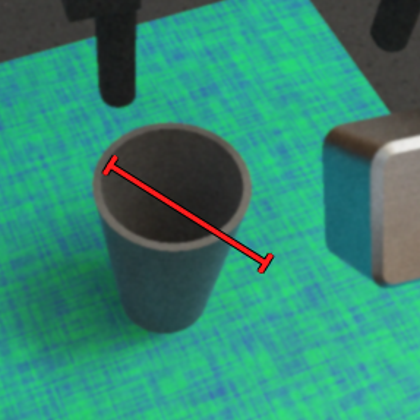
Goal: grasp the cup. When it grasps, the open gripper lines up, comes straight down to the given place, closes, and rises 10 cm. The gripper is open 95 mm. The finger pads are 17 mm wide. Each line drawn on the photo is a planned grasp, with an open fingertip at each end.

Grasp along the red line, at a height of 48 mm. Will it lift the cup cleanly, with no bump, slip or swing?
Yes
